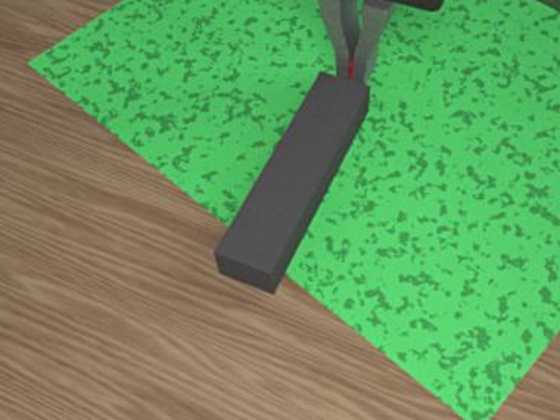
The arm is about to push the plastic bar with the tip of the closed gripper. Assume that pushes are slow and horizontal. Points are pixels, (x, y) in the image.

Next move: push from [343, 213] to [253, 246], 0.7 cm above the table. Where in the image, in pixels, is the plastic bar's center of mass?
[298, 174]

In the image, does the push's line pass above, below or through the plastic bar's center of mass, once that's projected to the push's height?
Below it

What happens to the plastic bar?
It slides, and turns clockwise by about 20° (seen from above).
